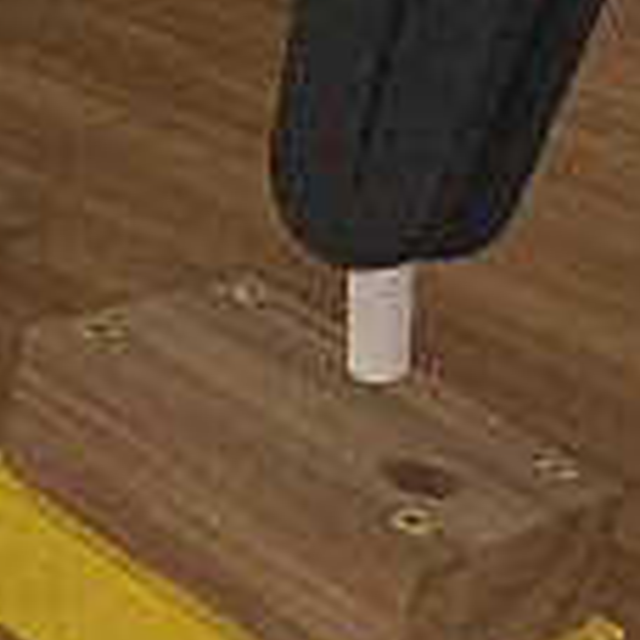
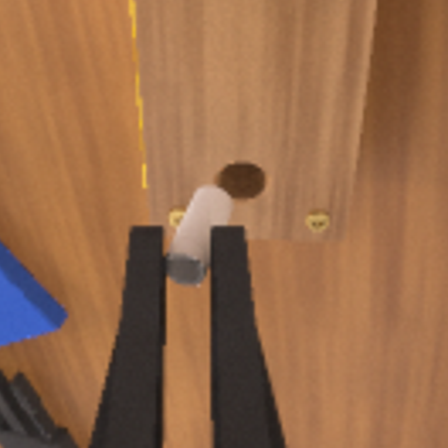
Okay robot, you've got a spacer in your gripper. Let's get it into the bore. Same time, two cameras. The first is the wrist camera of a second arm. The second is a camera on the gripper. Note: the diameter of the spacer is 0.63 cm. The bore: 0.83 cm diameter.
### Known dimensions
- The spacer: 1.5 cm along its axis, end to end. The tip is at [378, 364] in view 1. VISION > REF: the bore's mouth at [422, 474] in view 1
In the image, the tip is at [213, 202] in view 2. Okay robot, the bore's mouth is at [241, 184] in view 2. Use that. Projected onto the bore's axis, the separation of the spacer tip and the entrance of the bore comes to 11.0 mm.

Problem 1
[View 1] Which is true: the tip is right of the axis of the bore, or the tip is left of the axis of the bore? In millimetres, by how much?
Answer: 7.1 mm left

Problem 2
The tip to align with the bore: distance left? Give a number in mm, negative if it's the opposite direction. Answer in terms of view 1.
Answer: -7.1

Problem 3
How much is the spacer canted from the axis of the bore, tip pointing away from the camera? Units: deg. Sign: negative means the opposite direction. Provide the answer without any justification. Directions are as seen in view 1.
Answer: 9.8

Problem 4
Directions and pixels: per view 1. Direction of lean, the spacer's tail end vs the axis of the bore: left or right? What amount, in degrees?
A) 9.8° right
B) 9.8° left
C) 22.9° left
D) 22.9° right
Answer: B

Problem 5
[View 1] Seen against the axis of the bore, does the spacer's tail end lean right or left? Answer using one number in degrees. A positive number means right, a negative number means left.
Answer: -9.8
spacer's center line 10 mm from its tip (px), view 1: [381, 280]
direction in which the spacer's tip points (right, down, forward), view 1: [-0.05, 0.90, 0.44]
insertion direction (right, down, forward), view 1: [-0.23, 0.93, 0.29]
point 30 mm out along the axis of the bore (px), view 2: [239, 323]
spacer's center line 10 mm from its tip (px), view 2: [194, 245]
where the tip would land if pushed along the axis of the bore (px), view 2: [215, 157]
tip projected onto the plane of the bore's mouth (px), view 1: [355, 460]
